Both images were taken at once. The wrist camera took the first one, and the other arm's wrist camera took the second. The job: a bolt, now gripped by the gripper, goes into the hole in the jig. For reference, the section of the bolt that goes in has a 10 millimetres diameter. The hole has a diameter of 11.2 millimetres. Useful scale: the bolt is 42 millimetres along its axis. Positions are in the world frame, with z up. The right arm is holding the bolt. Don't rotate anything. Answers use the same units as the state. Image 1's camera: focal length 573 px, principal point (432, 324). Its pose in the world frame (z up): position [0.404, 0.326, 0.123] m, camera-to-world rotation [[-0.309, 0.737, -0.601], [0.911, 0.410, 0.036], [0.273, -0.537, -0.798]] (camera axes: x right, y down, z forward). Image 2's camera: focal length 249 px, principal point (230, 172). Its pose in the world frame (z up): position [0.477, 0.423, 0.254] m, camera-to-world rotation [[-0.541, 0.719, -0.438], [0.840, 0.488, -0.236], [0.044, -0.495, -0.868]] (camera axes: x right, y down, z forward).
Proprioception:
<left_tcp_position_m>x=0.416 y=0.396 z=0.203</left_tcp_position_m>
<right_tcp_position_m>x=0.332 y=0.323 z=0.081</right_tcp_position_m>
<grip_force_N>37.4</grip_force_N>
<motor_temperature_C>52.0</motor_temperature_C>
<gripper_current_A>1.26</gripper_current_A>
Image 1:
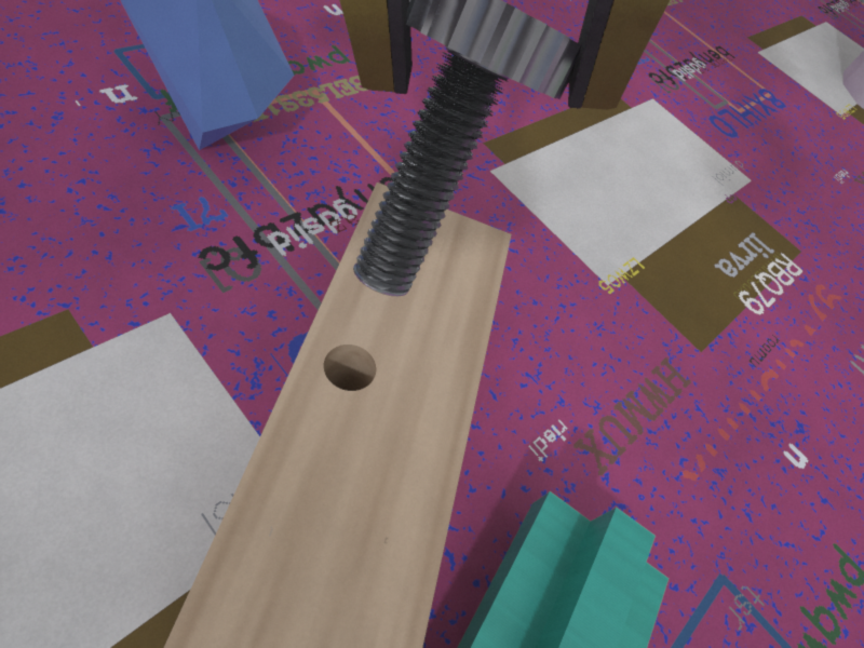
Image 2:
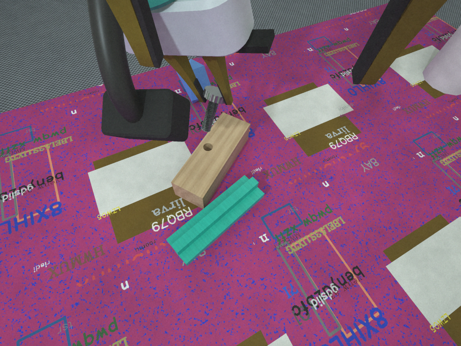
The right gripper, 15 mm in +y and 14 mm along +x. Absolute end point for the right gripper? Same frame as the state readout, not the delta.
x=0.346 y=0.338 z=0.081
